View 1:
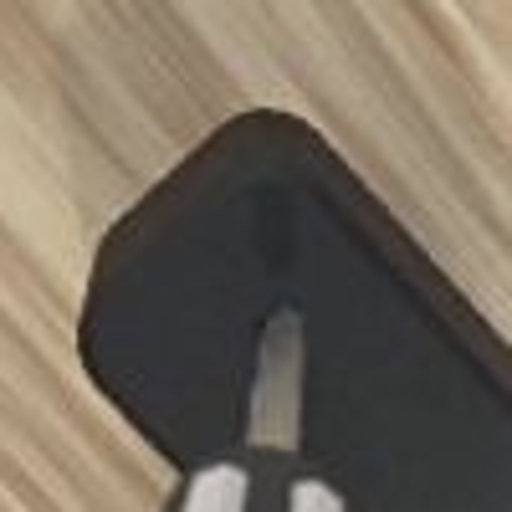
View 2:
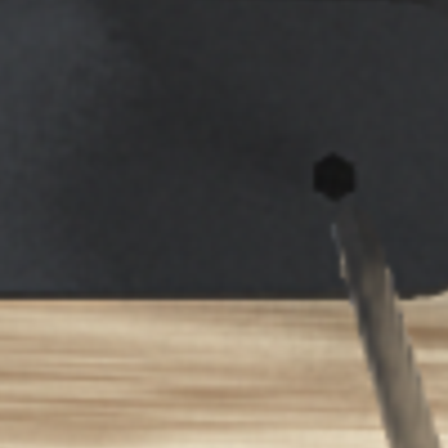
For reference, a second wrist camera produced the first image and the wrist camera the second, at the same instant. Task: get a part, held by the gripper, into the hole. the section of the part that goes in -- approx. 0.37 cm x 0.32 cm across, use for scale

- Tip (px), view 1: (286, 328)
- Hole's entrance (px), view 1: (281, 331)
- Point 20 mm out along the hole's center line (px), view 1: (283, 395)
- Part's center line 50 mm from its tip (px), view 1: (265, 487)
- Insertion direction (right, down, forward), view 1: [-0.09, -0.42, 0.90]
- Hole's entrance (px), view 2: (334, 178)
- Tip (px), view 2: (352, 225)
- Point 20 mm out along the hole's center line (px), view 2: (347, 278)
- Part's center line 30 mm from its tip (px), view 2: (398, 388)
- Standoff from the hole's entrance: 6.0 mm
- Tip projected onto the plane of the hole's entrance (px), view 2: (348, 197)
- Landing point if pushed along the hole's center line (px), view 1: (285, 310)

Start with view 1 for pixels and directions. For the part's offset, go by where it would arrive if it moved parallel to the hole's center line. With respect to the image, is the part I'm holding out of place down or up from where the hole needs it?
up

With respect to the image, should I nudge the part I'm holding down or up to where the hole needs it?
down

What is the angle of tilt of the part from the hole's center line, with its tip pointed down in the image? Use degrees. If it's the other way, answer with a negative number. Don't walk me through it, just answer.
2

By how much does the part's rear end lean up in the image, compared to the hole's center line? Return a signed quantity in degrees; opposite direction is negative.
2
